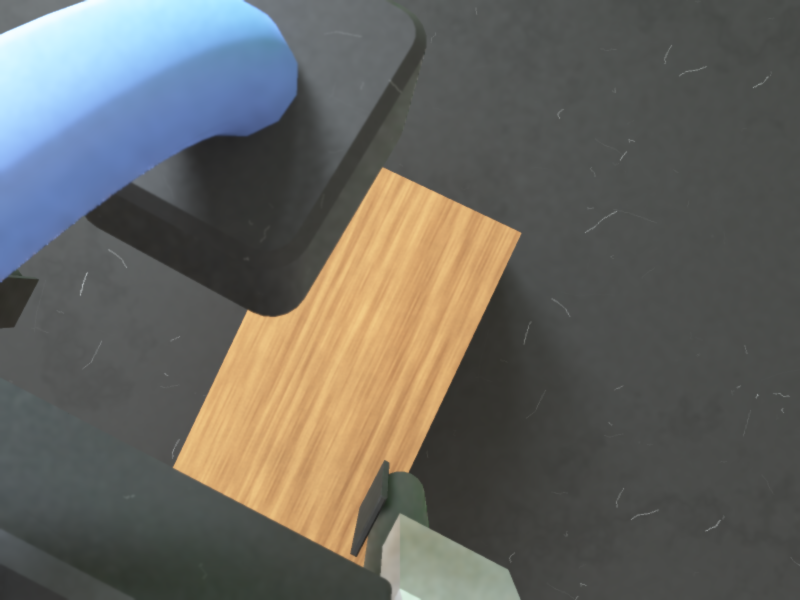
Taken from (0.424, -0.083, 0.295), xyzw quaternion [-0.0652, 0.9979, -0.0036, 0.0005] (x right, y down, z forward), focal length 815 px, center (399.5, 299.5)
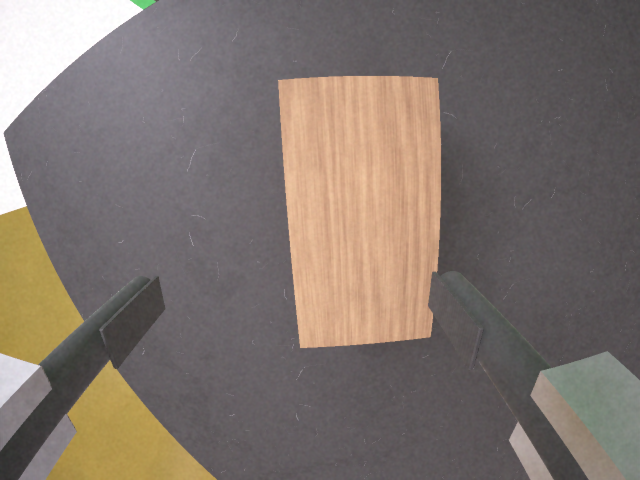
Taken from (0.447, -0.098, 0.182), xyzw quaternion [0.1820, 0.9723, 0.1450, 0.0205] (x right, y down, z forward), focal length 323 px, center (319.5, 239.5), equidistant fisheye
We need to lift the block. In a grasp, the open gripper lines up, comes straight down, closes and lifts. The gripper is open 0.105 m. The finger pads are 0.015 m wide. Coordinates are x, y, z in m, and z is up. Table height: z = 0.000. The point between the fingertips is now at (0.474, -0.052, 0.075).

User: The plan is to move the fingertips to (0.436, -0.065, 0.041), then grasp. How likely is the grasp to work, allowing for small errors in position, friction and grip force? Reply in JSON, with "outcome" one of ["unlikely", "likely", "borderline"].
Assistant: {"outcome": "likely"}

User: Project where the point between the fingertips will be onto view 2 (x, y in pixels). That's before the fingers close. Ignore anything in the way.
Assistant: (364, 206)

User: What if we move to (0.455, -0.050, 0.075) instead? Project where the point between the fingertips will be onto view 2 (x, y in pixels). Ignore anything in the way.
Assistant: (342, 282)

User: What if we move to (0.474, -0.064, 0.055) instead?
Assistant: (283, 248)

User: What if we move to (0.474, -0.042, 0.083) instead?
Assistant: (300, 326)

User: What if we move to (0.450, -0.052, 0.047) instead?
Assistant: (347, 247)
